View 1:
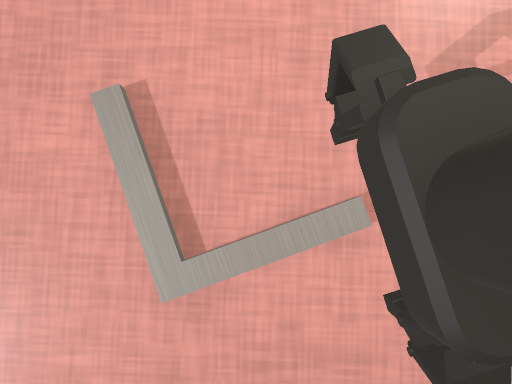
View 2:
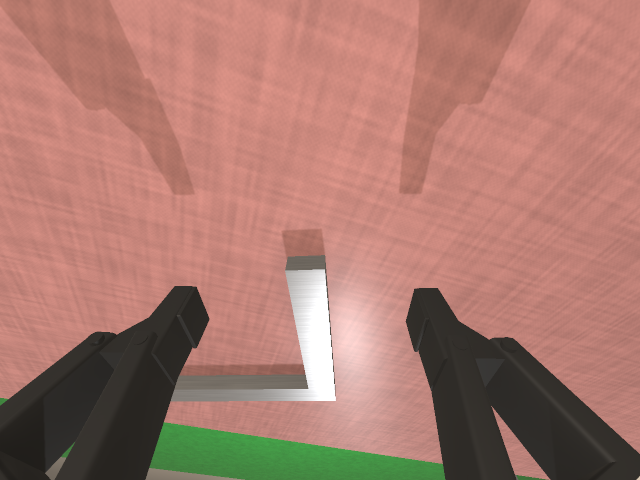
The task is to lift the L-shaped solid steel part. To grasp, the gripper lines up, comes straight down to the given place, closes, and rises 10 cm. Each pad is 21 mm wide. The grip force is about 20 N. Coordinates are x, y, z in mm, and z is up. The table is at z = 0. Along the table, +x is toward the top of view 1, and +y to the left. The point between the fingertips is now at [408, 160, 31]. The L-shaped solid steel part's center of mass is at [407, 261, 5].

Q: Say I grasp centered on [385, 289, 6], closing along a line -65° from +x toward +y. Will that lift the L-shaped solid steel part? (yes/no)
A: yes
